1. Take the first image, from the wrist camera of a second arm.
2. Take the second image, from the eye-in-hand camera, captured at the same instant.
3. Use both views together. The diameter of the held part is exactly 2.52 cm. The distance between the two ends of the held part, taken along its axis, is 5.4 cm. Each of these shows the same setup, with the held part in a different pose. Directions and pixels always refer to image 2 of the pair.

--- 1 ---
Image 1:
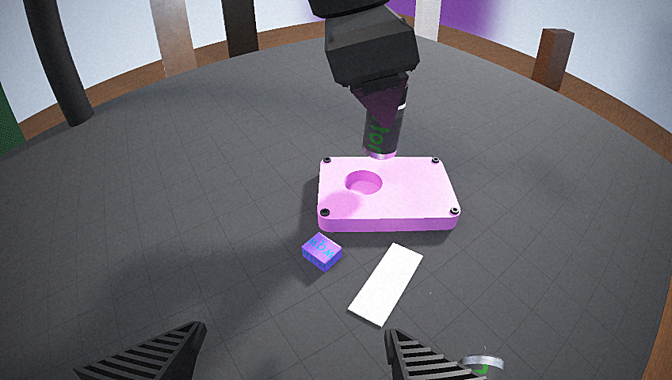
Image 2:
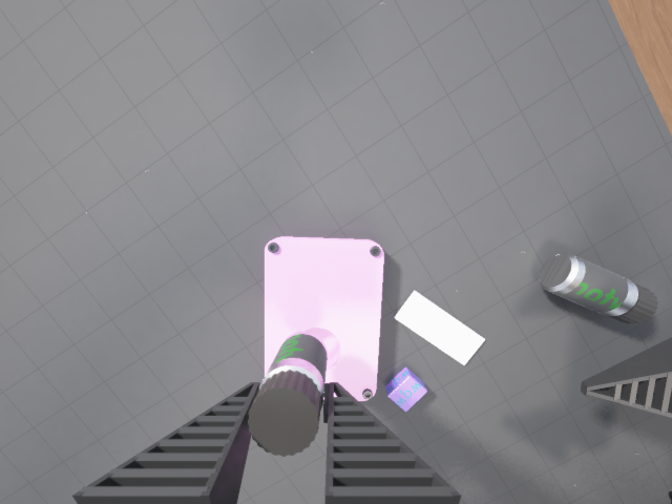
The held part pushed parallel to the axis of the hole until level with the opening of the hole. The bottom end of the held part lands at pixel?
(308, 333)

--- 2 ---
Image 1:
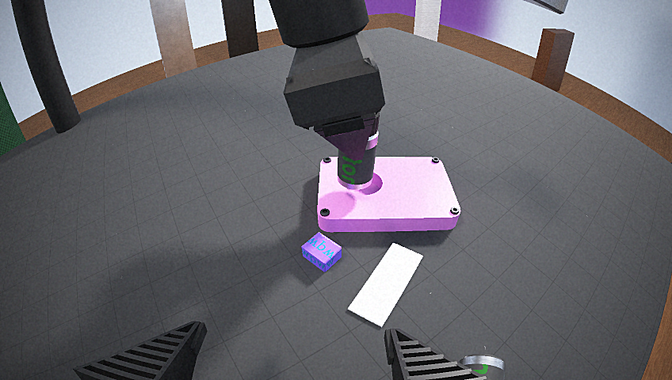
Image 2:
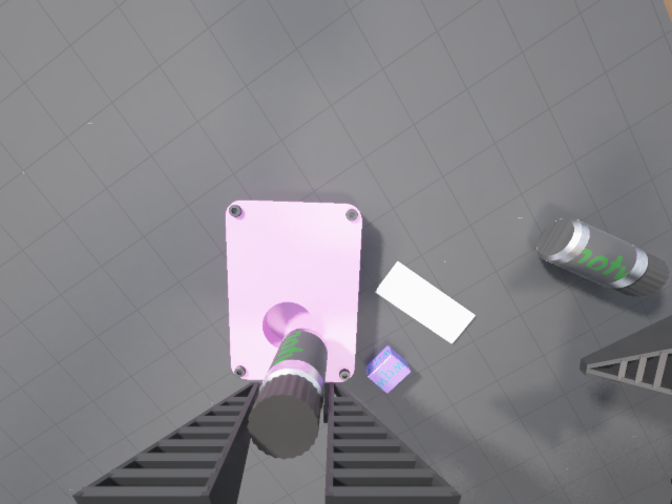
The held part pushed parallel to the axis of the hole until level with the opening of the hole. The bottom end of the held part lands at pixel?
(306, 339)

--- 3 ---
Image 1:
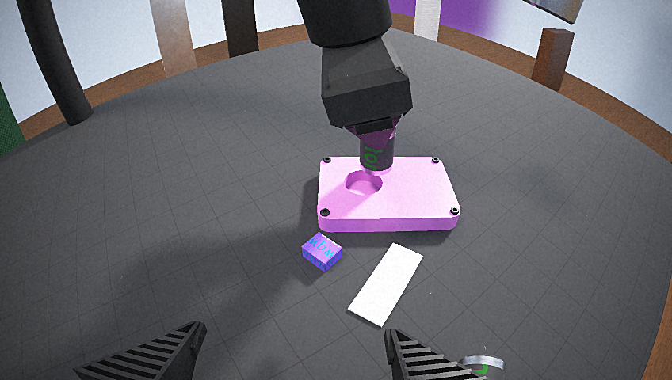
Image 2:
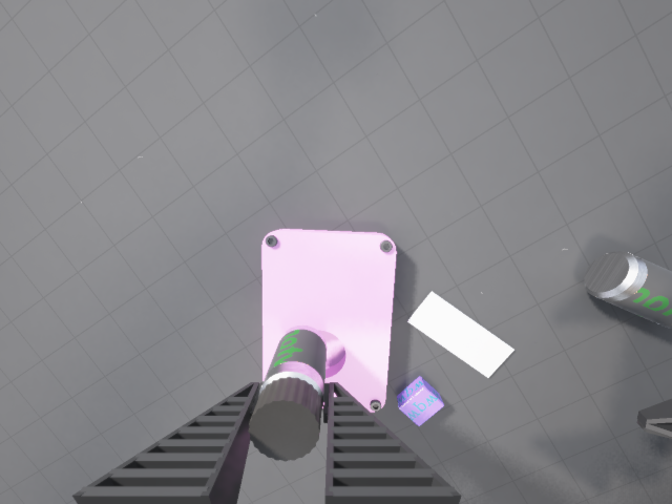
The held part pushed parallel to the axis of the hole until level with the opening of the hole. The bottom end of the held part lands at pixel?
(306, 337)
